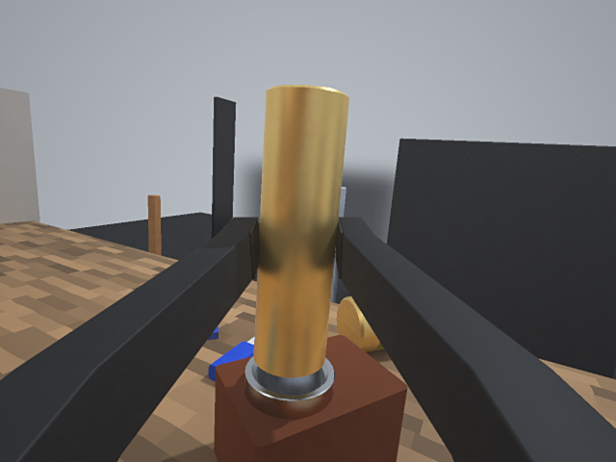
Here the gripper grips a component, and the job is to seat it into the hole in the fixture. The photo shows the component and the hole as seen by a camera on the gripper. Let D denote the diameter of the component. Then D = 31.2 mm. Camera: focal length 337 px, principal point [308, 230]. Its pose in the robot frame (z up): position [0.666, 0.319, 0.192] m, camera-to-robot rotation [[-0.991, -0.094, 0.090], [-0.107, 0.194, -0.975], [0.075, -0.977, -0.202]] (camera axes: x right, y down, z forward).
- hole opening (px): [290, 368]
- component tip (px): [289, 355]
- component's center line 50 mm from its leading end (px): [297, 244]
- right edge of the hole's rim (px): [324, 370]
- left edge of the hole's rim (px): [256, 366]
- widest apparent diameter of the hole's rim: 69 px
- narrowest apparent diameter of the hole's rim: 42 px
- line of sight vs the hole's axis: 56°
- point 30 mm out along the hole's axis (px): [294, 309]
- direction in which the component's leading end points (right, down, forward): [-0.07, 0.98, 0.20]
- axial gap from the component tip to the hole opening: 11.9 mm
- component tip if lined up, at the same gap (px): [292, 345]
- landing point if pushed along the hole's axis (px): [287, 379]
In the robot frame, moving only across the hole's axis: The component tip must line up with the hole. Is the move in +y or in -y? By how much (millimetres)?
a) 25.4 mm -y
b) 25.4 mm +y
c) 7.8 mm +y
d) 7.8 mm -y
d
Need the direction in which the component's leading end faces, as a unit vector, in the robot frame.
[0.00, 0.00, -1.00]
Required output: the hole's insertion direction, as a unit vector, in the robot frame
[0.00, 0.00, -1.00]
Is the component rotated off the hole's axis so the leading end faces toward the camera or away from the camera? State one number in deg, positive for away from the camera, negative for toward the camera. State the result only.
0
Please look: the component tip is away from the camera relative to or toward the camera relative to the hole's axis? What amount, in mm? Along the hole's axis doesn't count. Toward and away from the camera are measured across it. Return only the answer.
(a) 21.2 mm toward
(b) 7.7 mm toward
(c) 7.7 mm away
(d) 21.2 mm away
b
